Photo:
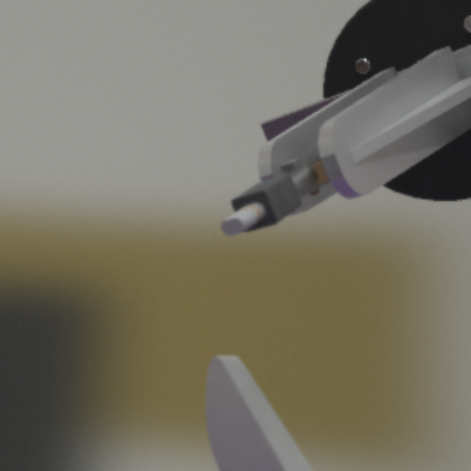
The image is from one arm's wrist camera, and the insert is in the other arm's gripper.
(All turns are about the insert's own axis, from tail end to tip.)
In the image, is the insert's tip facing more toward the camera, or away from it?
toward

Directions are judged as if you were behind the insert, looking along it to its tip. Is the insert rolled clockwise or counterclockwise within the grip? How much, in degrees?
0 degrees

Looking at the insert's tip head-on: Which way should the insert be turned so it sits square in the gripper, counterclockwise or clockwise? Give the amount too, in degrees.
0 degrees
